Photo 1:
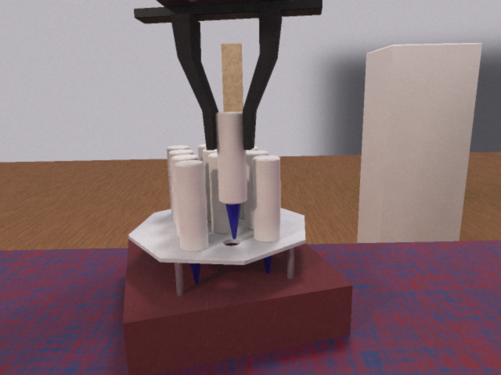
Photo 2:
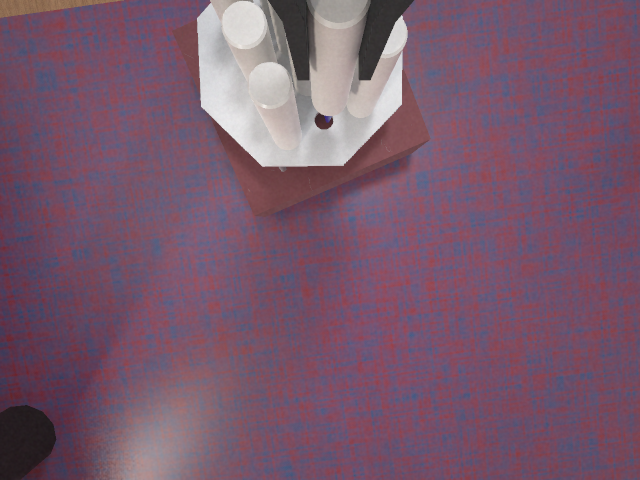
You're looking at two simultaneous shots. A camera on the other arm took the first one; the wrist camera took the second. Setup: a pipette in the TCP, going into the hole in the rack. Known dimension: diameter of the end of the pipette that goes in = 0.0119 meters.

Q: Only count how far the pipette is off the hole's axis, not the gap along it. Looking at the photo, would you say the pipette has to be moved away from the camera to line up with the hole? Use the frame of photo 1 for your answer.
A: Yes
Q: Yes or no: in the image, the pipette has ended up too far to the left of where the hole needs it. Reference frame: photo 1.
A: No
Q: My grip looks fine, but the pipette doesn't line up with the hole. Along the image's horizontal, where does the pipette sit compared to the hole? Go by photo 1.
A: To the right of it.
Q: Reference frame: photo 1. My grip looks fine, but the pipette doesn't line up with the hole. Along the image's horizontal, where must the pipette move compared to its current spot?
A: To the left of it.
